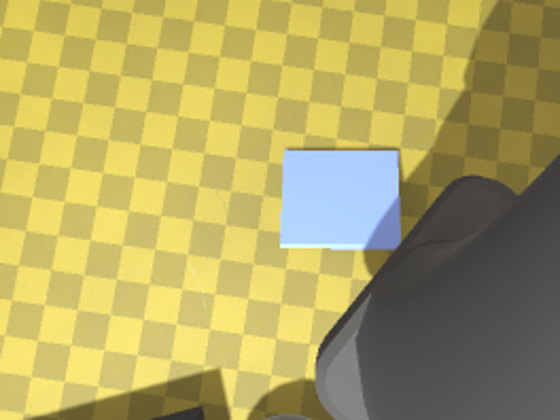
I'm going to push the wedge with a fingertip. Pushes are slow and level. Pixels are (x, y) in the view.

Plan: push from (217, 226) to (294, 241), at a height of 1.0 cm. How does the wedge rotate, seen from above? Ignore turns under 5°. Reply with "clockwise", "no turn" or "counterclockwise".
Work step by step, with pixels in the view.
In the view, it goes mostly right.
The center of mass is at (340, 209).
The push's line passes below the center of mass.
Pushing right, below the center of mass, turns it counterclockwise.
Answer: counterclockwise
